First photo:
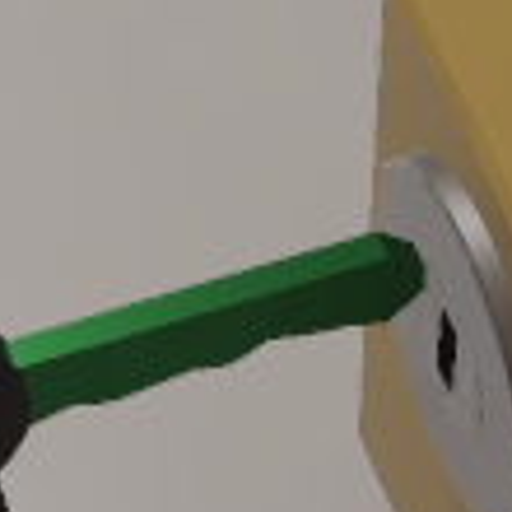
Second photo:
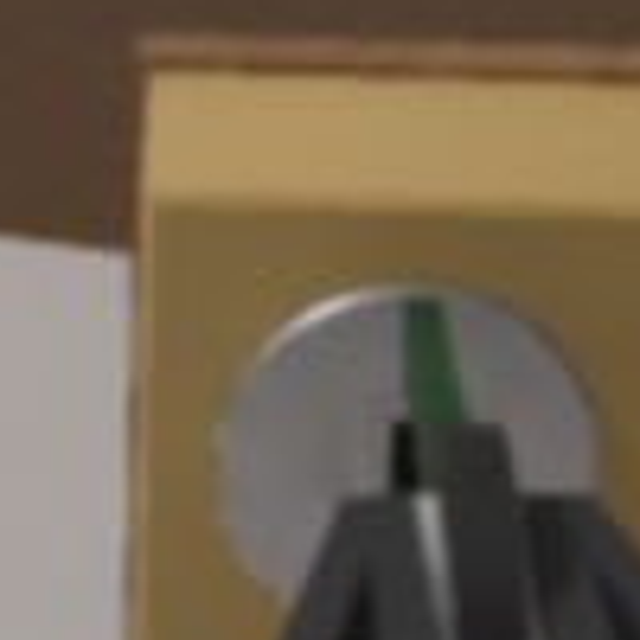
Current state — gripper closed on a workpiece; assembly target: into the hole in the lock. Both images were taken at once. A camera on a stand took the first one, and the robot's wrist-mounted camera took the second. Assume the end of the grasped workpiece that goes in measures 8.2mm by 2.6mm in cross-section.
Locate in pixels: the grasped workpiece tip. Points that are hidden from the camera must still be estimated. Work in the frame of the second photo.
(418, 334)

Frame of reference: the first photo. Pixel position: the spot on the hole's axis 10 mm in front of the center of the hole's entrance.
(325, 388)

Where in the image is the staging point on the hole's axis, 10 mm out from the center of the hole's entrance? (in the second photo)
(417, 528)

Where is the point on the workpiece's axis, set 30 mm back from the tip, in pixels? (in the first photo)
(33, 382)

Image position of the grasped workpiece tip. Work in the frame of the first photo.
(419, 266)

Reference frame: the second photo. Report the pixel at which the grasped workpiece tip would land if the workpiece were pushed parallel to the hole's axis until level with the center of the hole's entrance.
(415, 320)

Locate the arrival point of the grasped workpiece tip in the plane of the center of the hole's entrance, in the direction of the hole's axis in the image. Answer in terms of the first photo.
(455, 255)

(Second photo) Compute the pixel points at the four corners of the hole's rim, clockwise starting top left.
(390, 419), (430, 419), (424, 520), (384, 519)

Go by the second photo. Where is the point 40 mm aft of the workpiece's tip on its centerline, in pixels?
(472, 589)

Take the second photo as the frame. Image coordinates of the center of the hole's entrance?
(407, 470)

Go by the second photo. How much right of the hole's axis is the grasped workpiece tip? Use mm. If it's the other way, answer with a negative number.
2.8

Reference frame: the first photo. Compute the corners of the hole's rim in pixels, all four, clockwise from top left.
(442, 303), (458, 336), (452, 398), (437, 366)

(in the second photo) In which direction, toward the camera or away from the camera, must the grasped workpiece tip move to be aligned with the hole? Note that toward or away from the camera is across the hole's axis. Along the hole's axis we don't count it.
away

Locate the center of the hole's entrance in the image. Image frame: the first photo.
(447, 351)

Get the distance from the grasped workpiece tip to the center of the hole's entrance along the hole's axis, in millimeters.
2.9 mm

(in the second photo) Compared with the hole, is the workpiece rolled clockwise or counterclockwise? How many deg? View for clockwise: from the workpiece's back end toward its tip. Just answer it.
counterclockwise, 2 degrees

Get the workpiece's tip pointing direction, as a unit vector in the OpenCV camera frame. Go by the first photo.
[0.95, -0.27, 0.18]
